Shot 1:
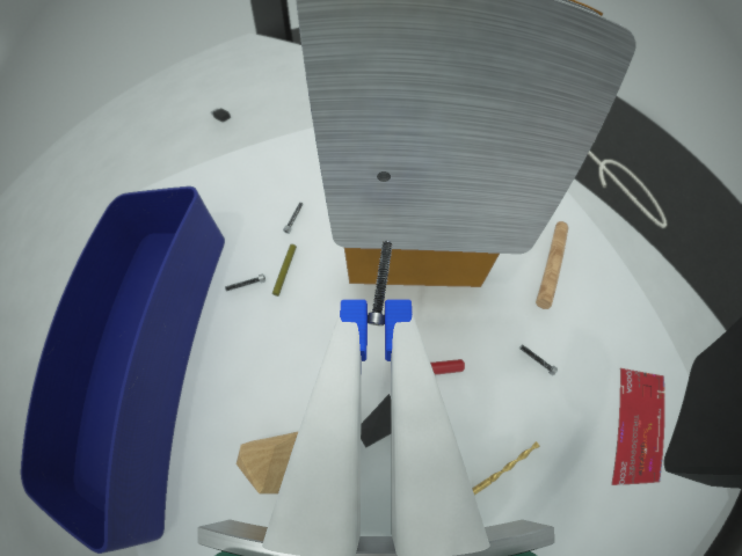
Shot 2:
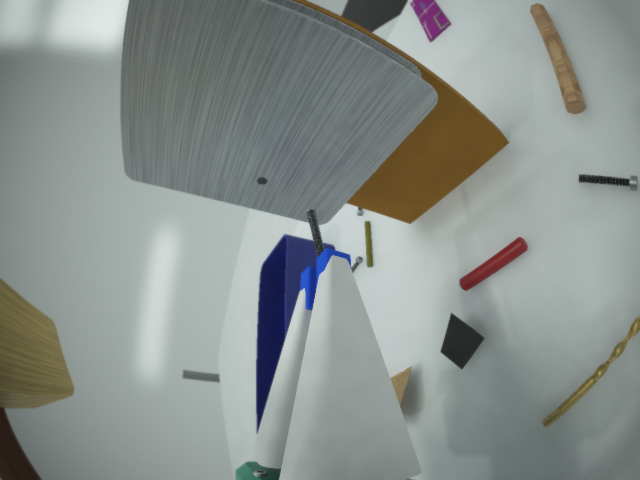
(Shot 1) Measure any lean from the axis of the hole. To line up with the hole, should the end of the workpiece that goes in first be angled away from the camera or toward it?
away
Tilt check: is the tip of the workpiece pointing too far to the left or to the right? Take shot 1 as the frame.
right
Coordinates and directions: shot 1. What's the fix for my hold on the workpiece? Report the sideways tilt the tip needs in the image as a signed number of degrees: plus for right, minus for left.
-7°
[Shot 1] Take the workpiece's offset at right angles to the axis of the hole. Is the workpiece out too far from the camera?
Yes
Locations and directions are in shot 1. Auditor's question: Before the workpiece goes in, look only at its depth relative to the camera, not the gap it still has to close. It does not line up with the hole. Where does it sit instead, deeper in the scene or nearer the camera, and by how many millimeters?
Deeper in the scene, 22.4 mm
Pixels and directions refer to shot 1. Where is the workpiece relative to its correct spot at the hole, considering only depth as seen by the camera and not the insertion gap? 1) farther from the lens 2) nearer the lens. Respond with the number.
1
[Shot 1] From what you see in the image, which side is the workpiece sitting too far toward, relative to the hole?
The right
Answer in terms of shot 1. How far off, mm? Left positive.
-1.9 mm
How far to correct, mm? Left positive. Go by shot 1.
1.9 mm
